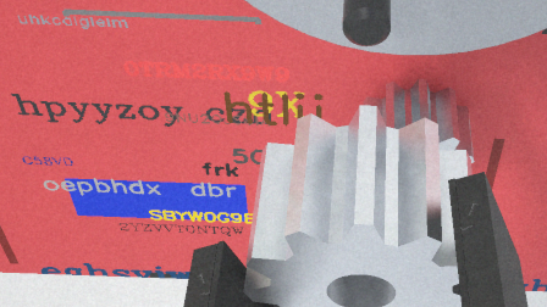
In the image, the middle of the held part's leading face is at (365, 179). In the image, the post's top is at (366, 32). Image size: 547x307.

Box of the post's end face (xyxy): [350, 18, 383, 45]
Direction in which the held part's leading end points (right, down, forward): [0.04, -0.80, 0.60]
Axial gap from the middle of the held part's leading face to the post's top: 34 mm
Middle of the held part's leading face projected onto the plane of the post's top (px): (367, 32)
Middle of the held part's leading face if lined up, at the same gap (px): (364, 179)
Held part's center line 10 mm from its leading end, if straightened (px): (364, 234)

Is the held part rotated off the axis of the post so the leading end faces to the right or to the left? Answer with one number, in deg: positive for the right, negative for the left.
1

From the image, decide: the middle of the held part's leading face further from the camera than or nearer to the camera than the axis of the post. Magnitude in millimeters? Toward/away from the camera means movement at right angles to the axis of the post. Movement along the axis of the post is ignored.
0 mm

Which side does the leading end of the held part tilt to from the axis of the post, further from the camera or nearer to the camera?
Nearer

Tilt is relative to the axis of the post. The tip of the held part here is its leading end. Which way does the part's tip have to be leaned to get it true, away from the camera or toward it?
Away
